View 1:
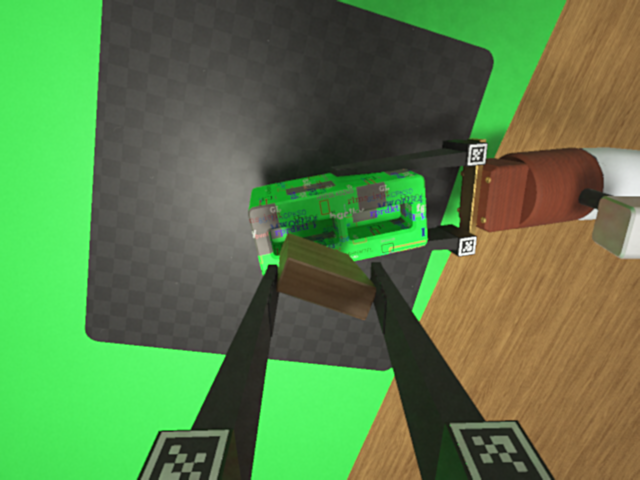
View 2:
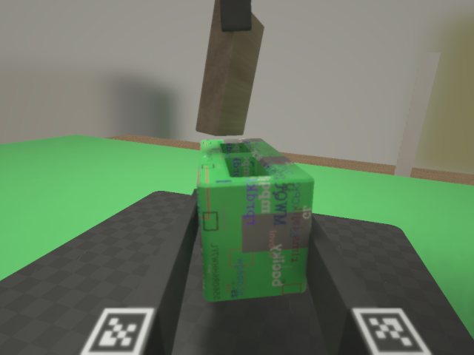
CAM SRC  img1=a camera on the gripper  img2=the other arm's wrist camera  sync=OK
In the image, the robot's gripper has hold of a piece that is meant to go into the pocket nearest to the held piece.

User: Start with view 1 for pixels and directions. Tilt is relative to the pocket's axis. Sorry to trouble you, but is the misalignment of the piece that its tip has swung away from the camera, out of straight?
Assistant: Yes
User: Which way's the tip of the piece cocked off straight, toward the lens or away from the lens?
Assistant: Away
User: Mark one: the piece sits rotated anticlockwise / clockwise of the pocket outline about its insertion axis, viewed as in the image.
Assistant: clockwise
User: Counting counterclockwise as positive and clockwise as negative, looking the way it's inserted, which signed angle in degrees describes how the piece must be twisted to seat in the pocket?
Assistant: 31°
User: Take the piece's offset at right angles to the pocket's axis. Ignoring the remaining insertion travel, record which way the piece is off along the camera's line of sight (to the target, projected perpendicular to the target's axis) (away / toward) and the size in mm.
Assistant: Away, 10 mm
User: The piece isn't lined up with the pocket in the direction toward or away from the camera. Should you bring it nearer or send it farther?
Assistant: Nearer
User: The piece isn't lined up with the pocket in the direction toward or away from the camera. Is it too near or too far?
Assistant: Too far
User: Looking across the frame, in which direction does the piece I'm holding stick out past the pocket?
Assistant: To the right.
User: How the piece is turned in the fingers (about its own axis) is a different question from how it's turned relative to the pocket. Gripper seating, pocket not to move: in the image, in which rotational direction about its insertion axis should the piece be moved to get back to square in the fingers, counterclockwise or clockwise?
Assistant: Counterclockwise
